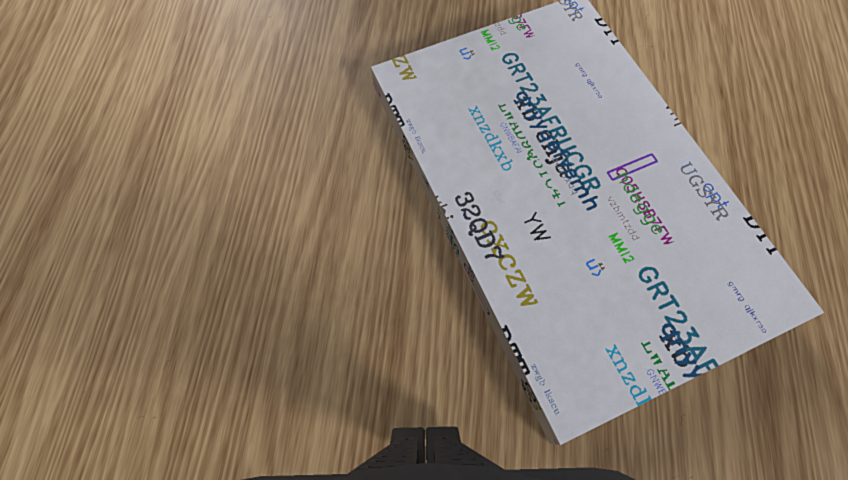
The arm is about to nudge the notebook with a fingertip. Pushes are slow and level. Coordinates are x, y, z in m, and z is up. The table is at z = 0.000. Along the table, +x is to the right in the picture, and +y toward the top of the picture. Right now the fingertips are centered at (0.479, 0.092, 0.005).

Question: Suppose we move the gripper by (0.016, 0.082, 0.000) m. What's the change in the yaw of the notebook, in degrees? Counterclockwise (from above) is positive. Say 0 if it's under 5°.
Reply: -11
